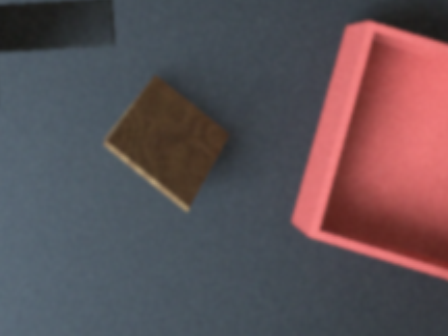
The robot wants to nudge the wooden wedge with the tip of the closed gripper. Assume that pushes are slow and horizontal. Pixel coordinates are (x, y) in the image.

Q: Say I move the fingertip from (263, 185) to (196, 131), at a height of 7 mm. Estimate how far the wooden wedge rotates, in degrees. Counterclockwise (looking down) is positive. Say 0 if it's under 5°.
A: 25

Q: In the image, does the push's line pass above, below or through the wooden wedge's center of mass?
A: Above it

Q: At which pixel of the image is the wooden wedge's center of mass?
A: (161, 147)

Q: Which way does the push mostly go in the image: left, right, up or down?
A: left
